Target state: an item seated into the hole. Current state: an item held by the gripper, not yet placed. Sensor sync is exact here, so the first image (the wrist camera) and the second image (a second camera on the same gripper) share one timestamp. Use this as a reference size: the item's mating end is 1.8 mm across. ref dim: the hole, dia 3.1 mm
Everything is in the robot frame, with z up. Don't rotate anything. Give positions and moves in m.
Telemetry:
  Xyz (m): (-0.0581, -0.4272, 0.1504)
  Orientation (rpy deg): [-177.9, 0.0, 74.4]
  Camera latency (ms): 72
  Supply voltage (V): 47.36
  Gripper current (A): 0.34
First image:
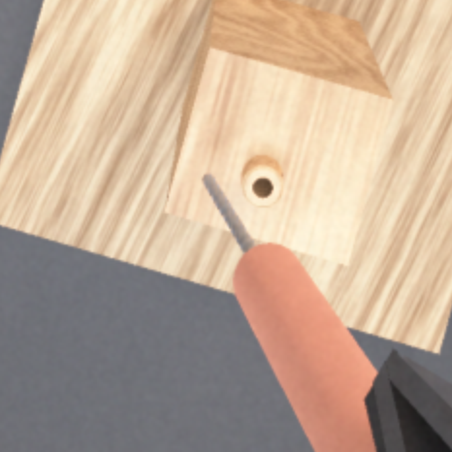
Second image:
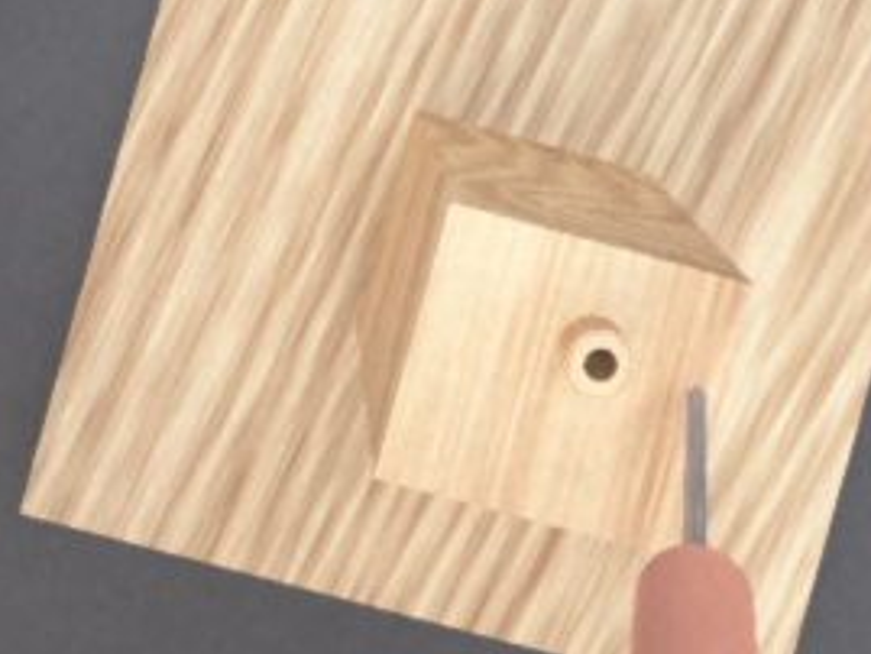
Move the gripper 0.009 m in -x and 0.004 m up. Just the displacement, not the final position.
(-0.0090, 0.0000, 0.0040)
